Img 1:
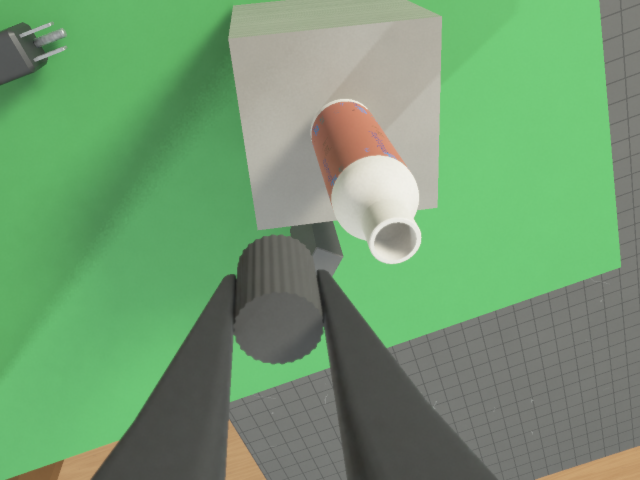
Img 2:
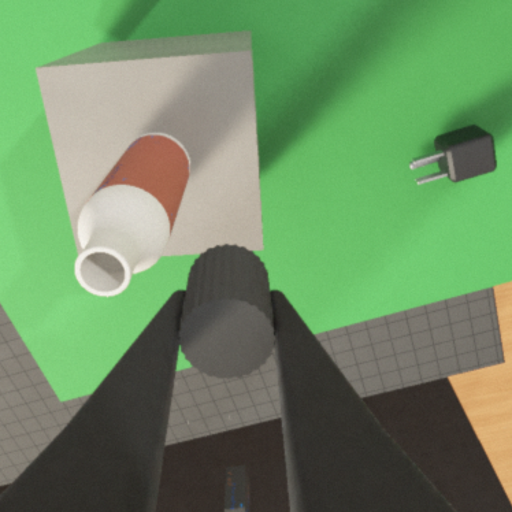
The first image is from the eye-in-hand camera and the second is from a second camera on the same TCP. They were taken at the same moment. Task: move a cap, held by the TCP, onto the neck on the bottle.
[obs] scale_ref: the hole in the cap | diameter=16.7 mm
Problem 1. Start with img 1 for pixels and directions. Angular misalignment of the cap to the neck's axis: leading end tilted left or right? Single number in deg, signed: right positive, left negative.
1
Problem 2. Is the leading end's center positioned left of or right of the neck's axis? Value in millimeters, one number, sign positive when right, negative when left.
-33
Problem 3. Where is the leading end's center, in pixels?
(276, 268)
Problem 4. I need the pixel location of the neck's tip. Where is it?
(395, 241)
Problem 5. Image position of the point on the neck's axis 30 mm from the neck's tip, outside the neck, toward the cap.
(424, 303)
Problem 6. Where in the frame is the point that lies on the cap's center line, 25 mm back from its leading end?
(278, 325)
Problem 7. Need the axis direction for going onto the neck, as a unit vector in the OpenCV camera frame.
[-0.11, -0.48, 0.87]
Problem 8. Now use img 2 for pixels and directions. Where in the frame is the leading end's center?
(228, 280)
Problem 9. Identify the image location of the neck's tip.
(102, 272)
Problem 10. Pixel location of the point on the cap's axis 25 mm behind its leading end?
(226, 336)
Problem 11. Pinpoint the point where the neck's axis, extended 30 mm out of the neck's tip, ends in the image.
(70, 335)
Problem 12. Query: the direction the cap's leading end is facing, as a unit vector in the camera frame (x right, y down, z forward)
[0.00, -0.45, 0.89]
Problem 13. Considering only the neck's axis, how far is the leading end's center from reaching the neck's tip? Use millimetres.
7 mm
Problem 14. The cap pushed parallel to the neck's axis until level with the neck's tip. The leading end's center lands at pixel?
(229, 267)
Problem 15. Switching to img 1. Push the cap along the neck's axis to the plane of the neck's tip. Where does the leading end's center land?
(274, 254)
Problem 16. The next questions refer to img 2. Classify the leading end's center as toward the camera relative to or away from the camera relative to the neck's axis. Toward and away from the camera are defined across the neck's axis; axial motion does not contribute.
toward
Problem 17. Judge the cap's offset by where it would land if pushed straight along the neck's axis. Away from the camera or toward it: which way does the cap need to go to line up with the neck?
away
